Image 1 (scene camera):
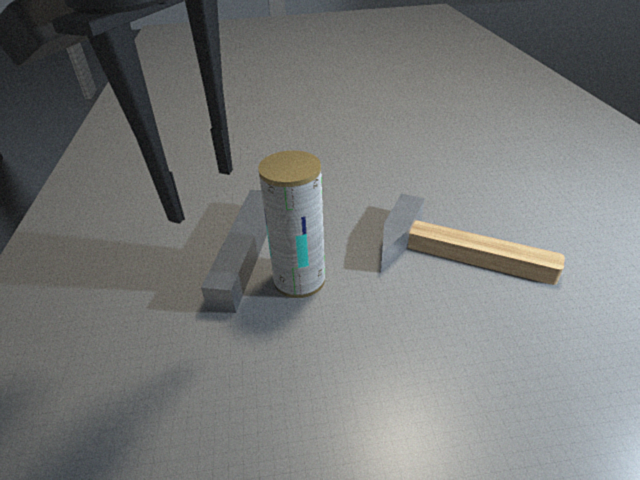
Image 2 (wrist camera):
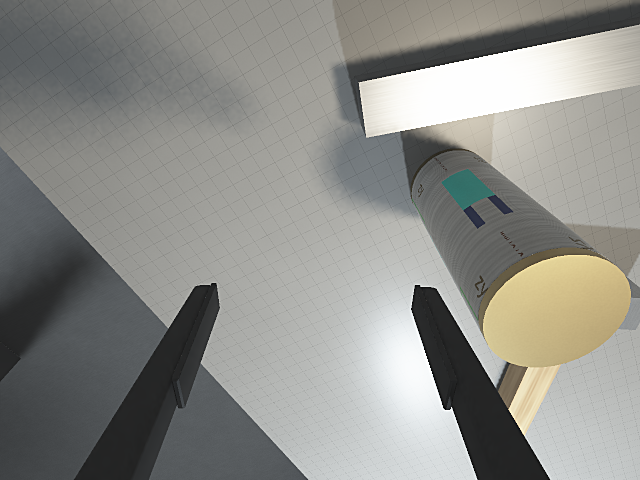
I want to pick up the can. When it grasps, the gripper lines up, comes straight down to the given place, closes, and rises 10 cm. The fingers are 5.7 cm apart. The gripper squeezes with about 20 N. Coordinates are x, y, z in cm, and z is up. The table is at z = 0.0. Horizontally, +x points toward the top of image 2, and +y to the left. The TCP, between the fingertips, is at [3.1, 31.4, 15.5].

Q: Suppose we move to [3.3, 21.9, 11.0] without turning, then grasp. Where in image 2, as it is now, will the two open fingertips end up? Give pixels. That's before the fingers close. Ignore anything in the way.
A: [484, 223] and [628, 224]

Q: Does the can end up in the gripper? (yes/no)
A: no

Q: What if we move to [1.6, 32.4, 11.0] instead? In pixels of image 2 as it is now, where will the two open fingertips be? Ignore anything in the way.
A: [223, 260] and [361, 262]

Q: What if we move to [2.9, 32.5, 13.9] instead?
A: [197, 270] and [368, 272]

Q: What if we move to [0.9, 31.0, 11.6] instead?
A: [255, 281] and [395, 282]

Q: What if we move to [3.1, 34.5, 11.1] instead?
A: [166, 227] and [311, 228]

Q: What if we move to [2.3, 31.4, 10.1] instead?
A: [249, 233] and [383, 234]

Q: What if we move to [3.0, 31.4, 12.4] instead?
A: [238, 247] and [394, 248]

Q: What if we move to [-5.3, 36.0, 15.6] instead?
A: [127, 471] and [273, 471]

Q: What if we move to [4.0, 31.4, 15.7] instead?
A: [213, 273] and [416, 275]
